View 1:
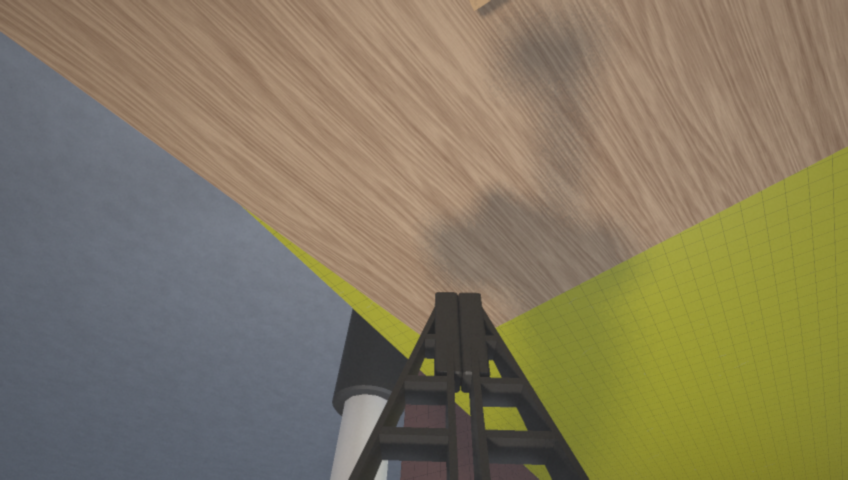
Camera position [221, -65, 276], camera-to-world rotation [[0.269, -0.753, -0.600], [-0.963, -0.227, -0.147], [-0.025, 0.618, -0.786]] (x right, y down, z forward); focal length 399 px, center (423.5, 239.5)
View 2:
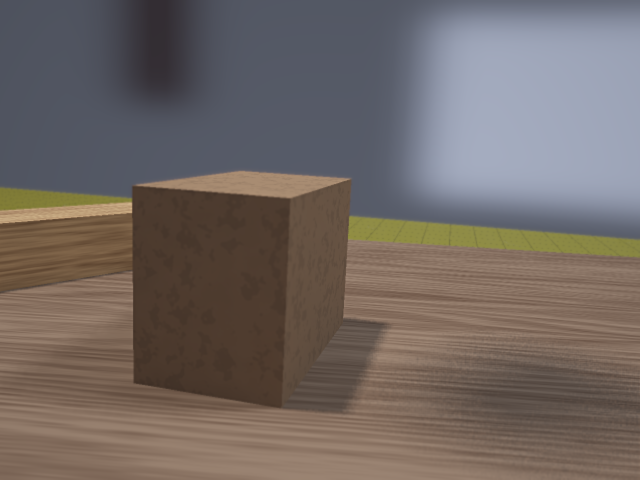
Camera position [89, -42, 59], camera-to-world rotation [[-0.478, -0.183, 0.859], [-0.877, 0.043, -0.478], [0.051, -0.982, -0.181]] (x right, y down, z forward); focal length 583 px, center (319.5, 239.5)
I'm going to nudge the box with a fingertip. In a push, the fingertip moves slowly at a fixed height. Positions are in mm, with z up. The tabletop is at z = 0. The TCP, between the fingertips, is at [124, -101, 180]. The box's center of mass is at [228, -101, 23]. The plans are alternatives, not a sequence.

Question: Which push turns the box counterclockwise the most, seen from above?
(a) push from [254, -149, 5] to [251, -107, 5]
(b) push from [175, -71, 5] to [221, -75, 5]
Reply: (a)
